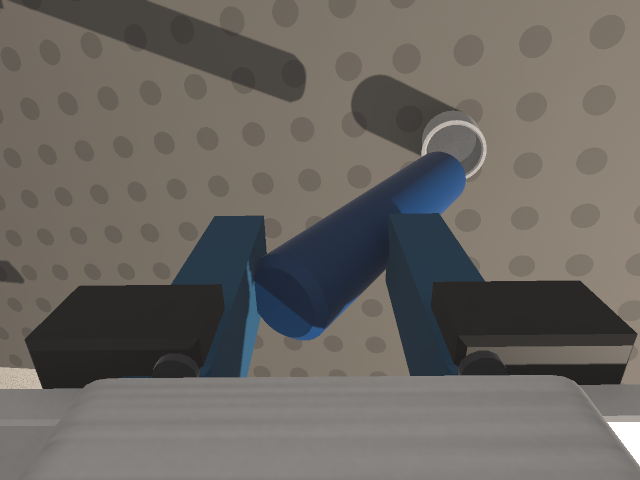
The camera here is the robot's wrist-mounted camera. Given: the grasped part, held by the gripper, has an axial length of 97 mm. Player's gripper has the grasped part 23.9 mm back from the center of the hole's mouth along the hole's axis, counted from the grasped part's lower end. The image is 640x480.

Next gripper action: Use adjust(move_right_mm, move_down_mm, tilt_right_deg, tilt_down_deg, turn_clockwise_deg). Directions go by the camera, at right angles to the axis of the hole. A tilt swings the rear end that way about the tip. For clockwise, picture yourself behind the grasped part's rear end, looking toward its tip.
adjust(5.6, -4.1, 20, -1, 0)
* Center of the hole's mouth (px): (453, 152)
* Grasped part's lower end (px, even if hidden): (439, 177)
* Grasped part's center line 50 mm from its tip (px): (381, 223)
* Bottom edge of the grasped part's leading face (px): (437, 197)
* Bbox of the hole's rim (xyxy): [426, 125, 481, 177]
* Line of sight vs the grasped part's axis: 24°
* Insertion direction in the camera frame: [0.22, -0.41, 0.88]
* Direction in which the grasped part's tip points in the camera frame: [0.54, -0.37, 0.75]
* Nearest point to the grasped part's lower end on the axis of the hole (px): (457, 167)
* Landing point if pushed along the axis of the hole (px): (438, 161)
